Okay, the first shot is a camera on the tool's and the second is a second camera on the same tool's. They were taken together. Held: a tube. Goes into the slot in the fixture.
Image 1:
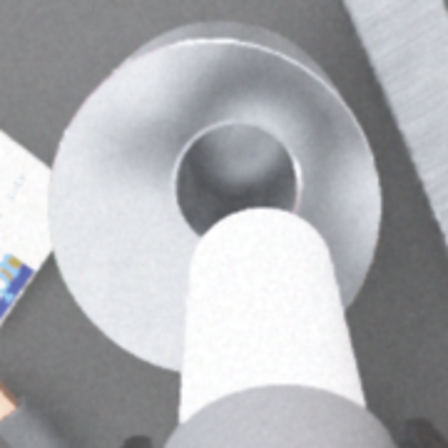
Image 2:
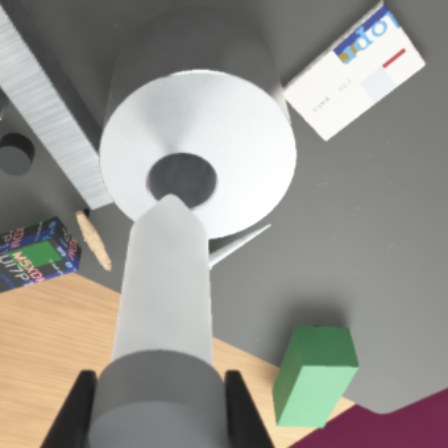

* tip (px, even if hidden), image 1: [256, 228]
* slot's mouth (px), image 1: [236, 189]
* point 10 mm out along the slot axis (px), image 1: [235, 200]
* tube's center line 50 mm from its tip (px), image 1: [266, 351]
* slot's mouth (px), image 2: [181, 184]
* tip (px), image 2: [170, 202]
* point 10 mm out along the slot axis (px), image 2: [182, 200]
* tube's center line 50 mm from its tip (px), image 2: [166, 295]
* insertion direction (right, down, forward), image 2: [0.00, -0.77, 0.63]
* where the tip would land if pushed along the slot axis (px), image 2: [171, 174]
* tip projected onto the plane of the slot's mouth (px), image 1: [256, 207]
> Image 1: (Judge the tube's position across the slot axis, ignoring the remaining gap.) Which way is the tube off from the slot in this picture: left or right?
right
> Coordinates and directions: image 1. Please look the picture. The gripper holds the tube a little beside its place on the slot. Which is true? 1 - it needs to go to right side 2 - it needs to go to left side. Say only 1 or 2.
2
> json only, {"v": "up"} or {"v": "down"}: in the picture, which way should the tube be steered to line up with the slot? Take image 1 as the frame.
{"v": "up"}
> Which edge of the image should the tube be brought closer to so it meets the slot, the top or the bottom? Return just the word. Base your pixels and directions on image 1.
top
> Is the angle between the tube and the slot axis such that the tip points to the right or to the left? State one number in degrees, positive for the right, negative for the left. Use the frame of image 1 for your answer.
-1
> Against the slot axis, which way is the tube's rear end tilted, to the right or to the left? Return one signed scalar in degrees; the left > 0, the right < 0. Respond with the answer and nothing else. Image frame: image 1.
-1
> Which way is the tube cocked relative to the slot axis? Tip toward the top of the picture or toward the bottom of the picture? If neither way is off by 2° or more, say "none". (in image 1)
up
